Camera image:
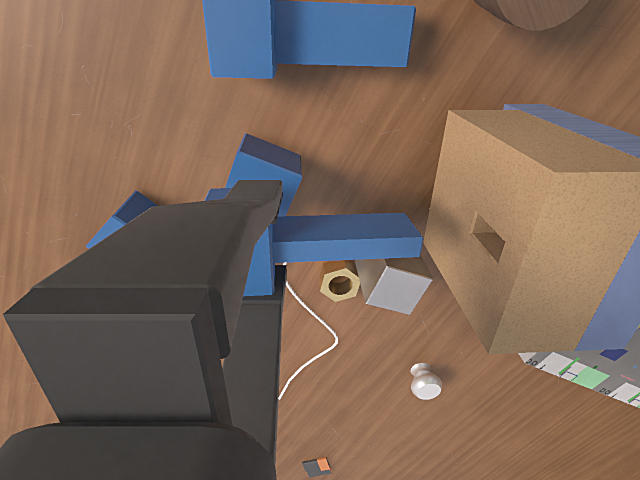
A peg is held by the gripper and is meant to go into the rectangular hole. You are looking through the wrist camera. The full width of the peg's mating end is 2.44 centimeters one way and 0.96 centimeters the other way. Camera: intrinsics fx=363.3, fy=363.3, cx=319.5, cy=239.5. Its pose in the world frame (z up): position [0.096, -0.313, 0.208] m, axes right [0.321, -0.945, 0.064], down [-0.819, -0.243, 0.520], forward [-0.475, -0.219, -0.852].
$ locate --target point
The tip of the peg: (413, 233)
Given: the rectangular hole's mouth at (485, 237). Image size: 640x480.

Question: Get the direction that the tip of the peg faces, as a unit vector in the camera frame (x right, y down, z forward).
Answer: [0.99, -0.04, 0.10]

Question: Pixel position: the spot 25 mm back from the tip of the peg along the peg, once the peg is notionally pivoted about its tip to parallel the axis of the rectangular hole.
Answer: (358, 234)

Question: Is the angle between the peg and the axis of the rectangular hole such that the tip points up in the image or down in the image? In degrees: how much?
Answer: 1° up

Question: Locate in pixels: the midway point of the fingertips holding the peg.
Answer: (263, 231)

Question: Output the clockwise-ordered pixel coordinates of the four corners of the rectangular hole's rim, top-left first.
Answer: (475, 213), (503, 242), (496, 264), (470, 232)

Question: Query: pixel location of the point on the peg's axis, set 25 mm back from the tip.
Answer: (358, 235)

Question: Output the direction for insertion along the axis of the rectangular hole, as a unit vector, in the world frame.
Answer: [0.31, -0.95, 0.00]

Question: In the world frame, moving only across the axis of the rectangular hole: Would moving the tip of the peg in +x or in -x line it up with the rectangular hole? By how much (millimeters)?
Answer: 3 mm +x

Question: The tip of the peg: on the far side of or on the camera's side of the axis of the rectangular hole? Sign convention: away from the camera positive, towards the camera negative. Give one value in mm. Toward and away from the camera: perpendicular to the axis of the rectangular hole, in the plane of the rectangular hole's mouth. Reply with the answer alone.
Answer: +9

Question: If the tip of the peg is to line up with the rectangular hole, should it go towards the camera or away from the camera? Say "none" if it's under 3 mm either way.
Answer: Towards

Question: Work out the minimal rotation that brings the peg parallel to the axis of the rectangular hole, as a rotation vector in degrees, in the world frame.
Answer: [-2, -1, 0]

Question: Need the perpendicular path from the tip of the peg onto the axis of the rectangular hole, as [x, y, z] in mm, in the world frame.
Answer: [2.8, 0.9, 9.3]

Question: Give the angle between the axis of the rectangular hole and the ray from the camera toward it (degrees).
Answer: 62

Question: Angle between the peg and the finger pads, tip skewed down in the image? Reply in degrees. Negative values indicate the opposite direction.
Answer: +1

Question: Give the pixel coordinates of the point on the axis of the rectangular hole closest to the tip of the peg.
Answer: (421, 238)

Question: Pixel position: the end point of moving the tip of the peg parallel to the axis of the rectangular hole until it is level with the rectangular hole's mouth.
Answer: (474, 232)

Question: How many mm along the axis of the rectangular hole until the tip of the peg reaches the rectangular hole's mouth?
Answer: 28 mm

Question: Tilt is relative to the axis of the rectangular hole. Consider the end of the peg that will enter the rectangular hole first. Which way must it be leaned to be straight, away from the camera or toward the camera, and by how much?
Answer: Toward the camera, 2°

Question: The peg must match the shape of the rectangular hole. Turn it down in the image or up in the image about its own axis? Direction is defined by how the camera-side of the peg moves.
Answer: Down

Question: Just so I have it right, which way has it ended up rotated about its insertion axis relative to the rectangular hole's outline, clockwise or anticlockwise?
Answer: Anticlockwise
